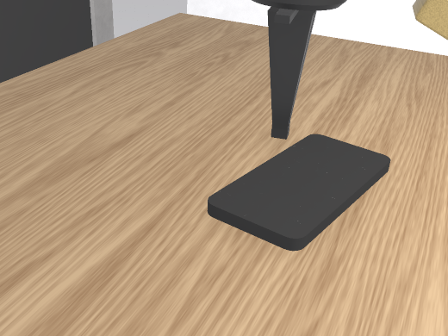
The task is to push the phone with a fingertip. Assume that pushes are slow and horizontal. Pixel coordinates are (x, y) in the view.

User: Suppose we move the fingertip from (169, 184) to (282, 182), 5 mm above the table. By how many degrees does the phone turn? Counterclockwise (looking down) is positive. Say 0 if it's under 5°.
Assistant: 15
